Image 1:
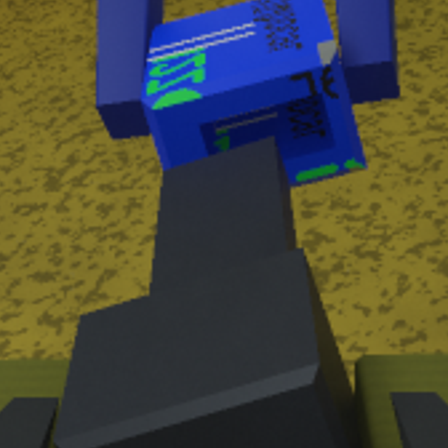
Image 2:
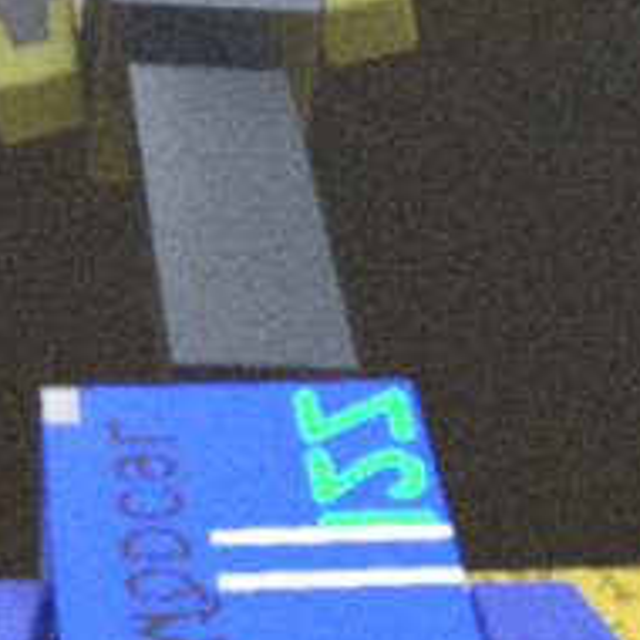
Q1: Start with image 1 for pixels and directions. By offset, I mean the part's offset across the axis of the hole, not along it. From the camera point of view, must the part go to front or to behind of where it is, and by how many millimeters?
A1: To front, 1.5 mm
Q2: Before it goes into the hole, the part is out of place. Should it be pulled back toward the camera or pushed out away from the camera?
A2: Pulled back
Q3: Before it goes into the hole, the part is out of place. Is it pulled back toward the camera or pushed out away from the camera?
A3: Pushed out
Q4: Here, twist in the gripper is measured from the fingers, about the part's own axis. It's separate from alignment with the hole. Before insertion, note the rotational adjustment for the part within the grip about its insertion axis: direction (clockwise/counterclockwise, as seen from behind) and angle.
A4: Clockwise, 18°
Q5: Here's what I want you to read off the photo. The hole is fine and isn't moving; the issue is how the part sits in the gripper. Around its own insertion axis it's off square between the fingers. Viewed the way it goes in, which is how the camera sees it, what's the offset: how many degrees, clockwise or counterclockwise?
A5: 18 degrees counterclockwise
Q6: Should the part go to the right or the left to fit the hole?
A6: It should go to the right.
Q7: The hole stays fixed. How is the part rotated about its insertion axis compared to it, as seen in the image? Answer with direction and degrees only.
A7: counterclockwise 3 degrees
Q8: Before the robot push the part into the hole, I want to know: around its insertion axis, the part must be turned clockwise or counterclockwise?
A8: Clockwise
